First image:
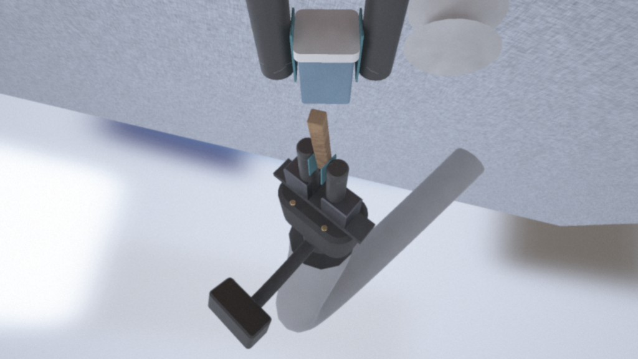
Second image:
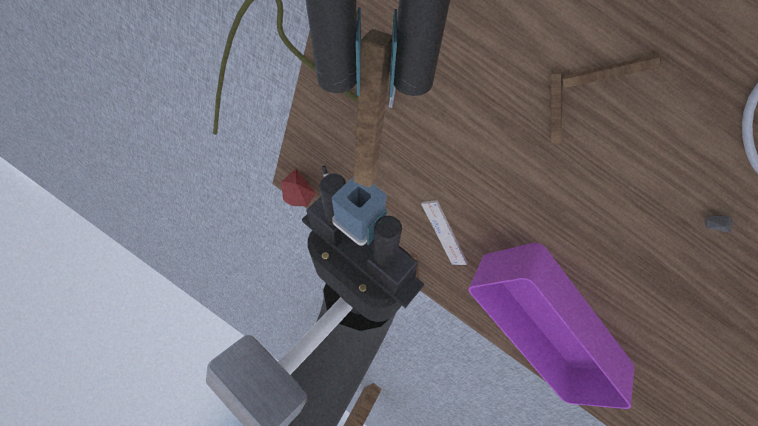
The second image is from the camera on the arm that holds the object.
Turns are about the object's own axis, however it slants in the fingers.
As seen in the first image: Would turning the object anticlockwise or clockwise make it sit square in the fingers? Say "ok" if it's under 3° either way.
Clockwise
